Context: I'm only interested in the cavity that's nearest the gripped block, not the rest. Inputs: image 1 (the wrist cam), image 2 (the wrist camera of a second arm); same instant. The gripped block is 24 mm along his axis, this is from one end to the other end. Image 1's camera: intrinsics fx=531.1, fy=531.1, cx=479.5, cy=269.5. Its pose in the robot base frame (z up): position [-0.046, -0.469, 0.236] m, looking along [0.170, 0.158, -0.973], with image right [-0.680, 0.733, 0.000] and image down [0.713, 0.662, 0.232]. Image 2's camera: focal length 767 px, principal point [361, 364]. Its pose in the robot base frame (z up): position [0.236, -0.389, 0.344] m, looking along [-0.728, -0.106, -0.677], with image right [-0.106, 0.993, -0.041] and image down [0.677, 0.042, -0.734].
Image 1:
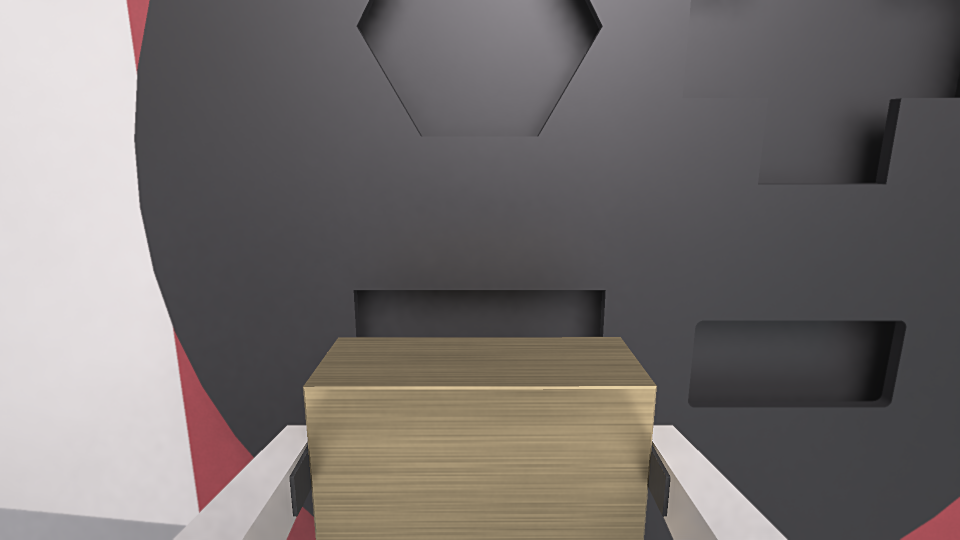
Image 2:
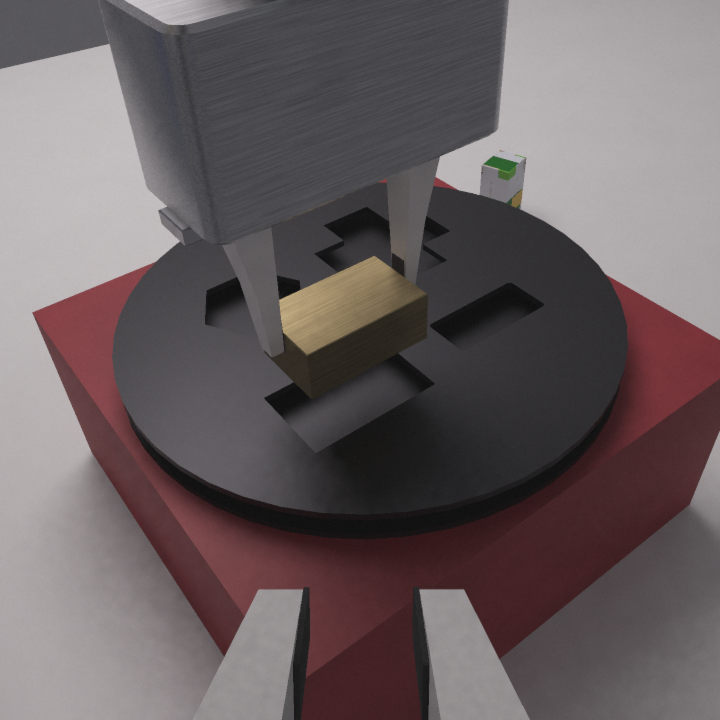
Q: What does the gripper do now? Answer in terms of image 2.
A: It's lined up and straight, so slide it straight in.
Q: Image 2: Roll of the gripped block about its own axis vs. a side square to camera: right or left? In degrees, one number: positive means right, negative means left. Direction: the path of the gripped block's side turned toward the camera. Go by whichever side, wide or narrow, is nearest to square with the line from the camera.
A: 33
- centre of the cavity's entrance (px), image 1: [479, 364]
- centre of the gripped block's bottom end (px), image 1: [479, 413]
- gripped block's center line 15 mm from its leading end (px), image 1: [479, 452]
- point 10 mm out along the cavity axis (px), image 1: [479, 381]
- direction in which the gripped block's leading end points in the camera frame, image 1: [0.00, -0.23, 0.97]
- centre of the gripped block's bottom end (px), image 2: [346, 345]
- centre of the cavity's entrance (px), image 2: [349, 390]
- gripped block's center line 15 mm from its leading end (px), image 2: [344, 318]
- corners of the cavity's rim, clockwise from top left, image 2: [263, 398], [378, 337], [435, 383], [315, 453]
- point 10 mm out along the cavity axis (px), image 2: [348, 374]
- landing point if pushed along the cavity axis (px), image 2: [349, 390]
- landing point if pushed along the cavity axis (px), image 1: [479, 364]
